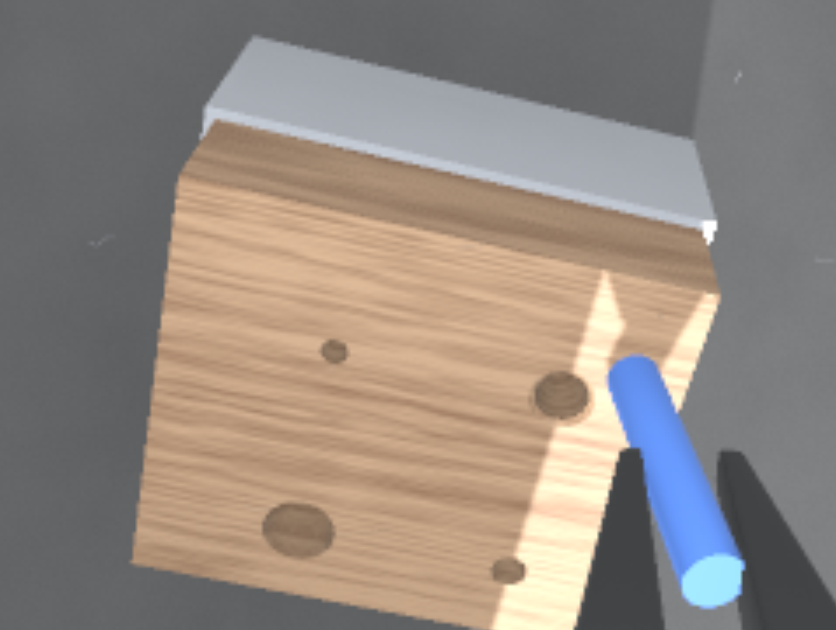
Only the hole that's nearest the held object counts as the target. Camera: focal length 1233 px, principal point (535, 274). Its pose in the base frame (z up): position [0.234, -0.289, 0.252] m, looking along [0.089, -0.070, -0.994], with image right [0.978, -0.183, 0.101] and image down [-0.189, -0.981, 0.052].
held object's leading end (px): (633, 378)
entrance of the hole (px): (562, 399)
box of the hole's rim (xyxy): [534, 376, 589, 422]
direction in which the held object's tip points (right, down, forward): [-0.15, -0.47, 0.87]
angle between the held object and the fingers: 9°
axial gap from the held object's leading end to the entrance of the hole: 2 mm
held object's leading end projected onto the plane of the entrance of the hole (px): (632, 371)
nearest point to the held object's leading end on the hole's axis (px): (562, 407)

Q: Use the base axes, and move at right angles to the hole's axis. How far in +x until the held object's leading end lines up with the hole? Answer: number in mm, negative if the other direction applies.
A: -12

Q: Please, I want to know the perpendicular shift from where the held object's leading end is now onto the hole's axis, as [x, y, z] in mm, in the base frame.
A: [-11.6, -2.9, -3.5]

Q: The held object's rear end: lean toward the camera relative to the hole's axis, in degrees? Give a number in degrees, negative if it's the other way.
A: -1

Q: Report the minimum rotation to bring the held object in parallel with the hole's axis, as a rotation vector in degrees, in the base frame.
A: [-2, -8, -4]

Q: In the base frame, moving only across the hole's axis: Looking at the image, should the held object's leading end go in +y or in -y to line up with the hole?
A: -y

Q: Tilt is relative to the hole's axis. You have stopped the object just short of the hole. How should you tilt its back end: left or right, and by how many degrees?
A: Left, 9°

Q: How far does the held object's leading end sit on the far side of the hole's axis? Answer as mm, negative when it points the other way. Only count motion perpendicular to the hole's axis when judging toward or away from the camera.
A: -5

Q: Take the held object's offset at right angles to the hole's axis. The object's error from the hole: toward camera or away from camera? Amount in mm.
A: Toward camera, 5 mm.
